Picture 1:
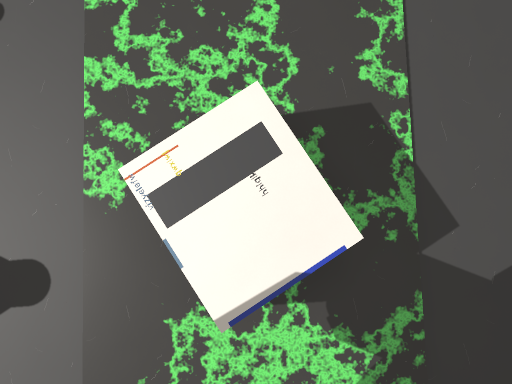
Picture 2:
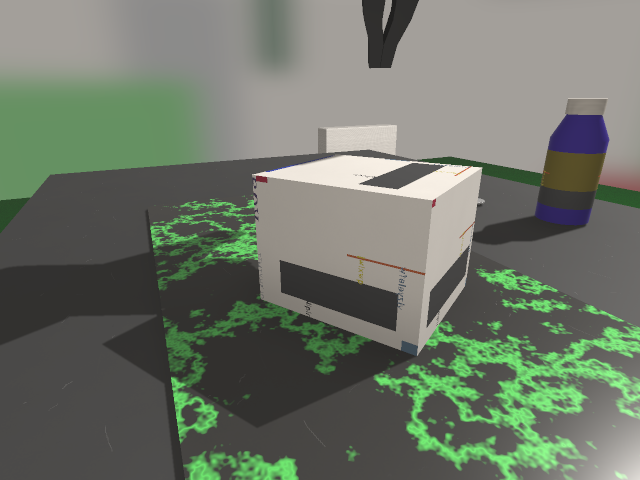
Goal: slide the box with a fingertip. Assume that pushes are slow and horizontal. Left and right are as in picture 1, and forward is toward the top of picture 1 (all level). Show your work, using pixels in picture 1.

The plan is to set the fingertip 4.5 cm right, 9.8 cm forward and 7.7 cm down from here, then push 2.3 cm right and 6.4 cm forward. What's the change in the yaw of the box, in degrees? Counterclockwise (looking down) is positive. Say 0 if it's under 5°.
Center of mass: [242, 207]
Path: [153, 299] to [199, 179]
Looking along the push, its line passes 2.6 cm left of the center of mass.
Pushing on the left turns it clockwise.
Answer: -28
